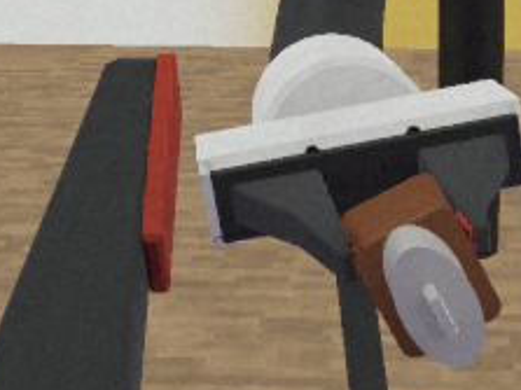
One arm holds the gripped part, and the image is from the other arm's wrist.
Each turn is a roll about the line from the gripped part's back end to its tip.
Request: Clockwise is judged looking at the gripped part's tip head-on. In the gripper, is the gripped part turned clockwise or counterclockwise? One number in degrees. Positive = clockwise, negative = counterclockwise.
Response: -18

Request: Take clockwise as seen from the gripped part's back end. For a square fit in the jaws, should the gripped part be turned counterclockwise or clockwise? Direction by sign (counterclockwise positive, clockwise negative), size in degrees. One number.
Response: 18
